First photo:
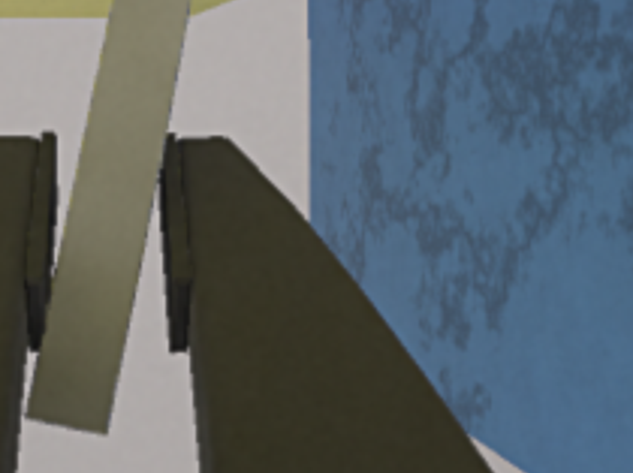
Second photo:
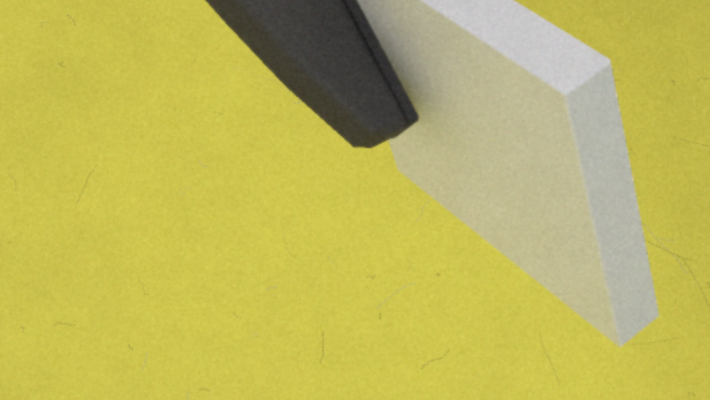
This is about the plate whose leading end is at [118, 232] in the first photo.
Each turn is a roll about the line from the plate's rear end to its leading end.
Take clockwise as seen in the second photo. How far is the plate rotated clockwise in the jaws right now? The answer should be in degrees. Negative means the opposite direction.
-11.2
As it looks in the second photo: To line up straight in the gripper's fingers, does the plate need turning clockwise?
Yes
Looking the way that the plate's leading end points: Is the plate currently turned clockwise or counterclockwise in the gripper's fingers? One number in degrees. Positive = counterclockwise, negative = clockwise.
-11.2
